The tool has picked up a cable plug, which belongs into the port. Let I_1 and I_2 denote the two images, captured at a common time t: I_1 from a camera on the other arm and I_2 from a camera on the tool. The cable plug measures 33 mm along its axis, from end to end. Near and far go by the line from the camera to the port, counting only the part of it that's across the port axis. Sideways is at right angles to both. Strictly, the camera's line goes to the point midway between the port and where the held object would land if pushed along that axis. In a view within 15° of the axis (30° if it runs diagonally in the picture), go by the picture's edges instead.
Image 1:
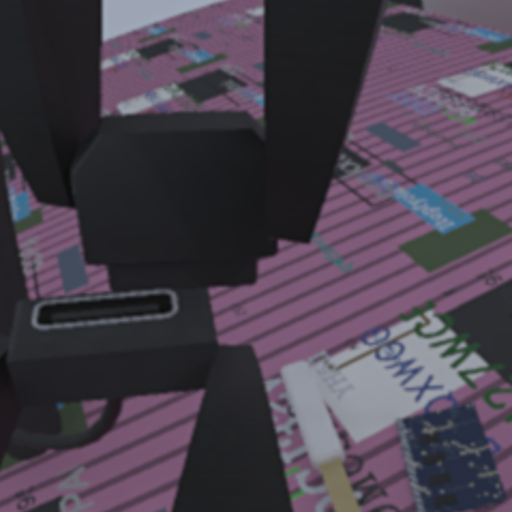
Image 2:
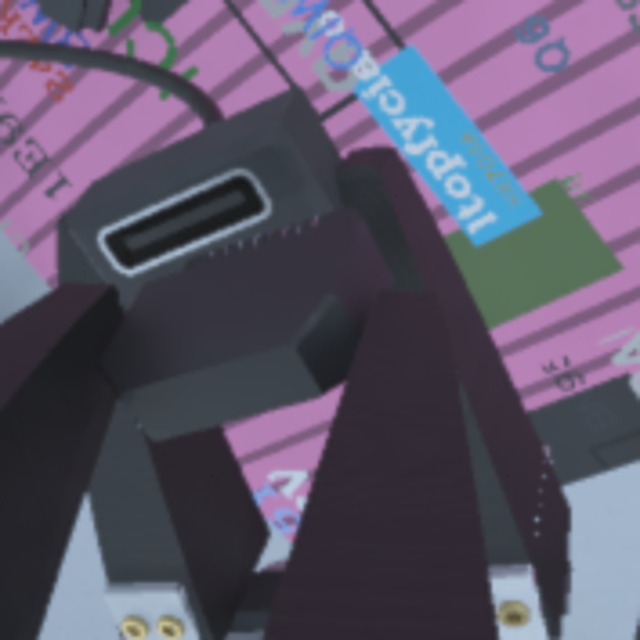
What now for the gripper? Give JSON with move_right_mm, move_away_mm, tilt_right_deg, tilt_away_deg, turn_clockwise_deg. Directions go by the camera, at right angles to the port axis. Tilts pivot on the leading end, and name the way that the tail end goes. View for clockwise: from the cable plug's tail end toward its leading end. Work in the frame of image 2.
{"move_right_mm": -14.8, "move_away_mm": 10.6, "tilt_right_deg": 0, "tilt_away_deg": 0, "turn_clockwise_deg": -4}

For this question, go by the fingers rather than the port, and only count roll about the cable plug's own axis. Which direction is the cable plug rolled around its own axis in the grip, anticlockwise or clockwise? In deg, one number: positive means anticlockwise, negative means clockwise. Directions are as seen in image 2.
+20
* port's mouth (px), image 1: [104, 309]
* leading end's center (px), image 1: [183, 279]
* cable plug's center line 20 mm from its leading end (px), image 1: [177, 189]
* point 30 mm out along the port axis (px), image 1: [85, 184]
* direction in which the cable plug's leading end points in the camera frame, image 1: [-0.07, 0.79, 0.61]
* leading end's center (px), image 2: [275, 251]
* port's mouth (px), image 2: [181, 223]
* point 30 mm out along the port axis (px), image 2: [120, 335]
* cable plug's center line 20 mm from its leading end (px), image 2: [243, 332]
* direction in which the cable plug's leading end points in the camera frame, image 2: [-0.01, -0.50, 0.87]
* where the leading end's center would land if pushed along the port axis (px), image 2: [290, 216]
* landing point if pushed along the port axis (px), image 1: [186, 319]
